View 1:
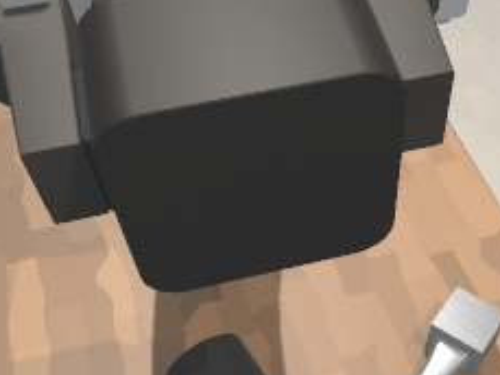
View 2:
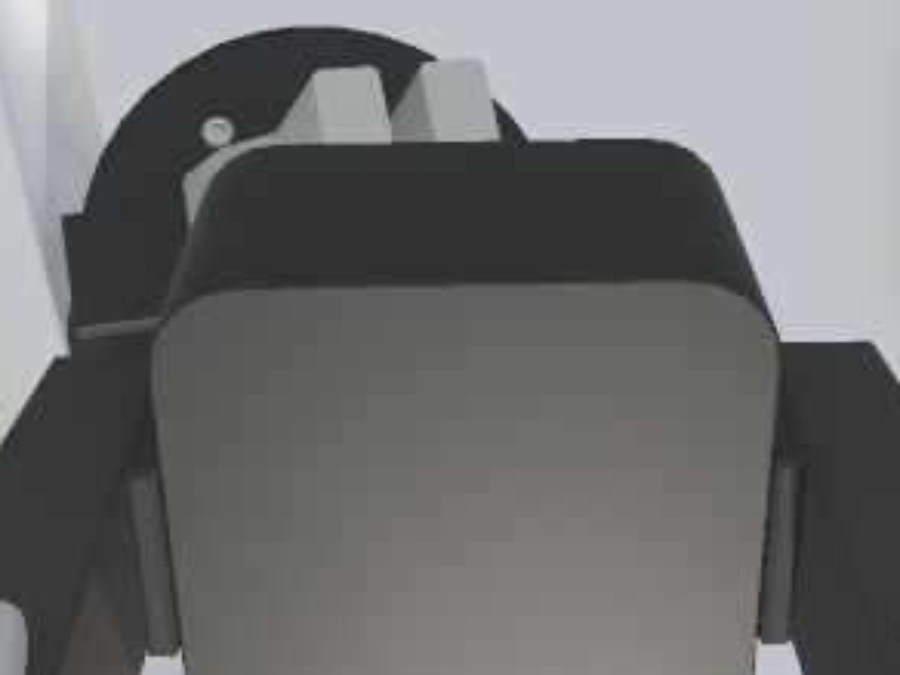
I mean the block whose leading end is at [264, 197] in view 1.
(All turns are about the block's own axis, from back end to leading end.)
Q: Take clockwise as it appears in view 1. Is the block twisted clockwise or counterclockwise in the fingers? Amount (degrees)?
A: 0°
